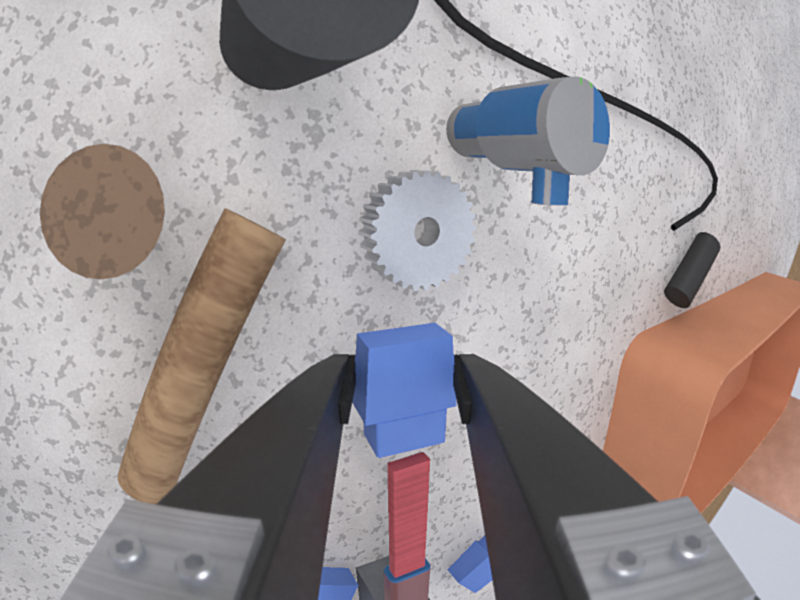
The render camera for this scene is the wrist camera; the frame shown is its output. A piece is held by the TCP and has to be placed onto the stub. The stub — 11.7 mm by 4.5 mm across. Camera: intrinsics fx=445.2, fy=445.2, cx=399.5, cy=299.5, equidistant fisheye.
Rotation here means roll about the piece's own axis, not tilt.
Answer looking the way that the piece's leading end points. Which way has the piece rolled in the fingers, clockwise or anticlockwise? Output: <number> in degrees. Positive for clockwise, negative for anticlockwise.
-21

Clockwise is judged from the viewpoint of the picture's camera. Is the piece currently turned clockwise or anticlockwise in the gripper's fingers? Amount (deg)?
anticlockwise, 21°

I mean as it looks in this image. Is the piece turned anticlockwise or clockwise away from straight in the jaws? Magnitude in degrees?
anticlockwise, 21°

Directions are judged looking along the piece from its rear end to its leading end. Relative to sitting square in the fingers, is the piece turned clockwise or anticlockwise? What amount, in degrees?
anticlockwise, 21°
